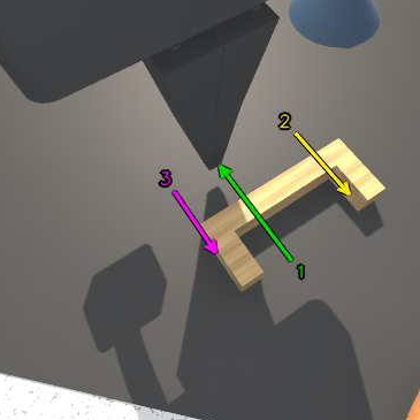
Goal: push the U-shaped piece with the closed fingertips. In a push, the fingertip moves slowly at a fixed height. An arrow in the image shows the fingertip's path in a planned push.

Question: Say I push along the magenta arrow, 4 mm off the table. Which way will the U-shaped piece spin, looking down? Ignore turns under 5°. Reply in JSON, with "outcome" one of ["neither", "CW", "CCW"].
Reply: {"outcome": "CCW"}
